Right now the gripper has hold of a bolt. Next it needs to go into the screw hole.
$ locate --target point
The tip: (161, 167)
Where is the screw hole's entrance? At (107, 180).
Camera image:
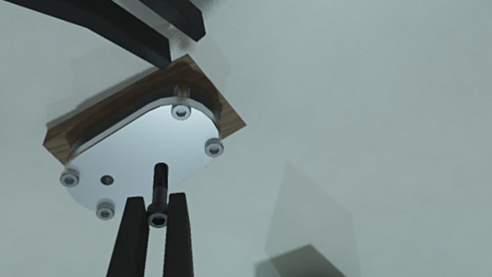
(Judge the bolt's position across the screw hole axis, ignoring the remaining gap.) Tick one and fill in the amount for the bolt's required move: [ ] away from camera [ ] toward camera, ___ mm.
Away from camera, 28 mm
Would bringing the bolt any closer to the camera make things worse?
Yes
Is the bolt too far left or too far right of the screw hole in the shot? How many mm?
Right, 15 mm
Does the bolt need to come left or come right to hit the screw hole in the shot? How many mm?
Left, 15 mm
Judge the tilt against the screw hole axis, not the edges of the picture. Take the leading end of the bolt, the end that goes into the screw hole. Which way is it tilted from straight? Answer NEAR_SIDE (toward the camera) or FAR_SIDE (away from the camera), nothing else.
NEAR_SIDE
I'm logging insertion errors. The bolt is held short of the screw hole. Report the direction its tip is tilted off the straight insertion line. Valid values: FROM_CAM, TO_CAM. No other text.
TO_CAM
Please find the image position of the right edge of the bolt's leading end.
(168, 167)
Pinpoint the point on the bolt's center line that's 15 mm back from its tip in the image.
(159, 209)
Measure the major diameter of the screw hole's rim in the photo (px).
14 px
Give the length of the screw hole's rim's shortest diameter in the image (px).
10 px
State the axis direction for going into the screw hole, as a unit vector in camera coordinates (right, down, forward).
[-0.07, -0.48, 0.87]
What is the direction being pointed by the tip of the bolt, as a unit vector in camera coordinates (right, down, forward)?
[-0.08, -0.56, 0.82]
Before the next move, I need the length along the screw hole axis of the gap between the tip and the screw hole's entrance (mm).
26 mm
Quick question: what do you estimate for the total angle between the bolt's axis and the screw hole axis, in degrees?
6 degrees
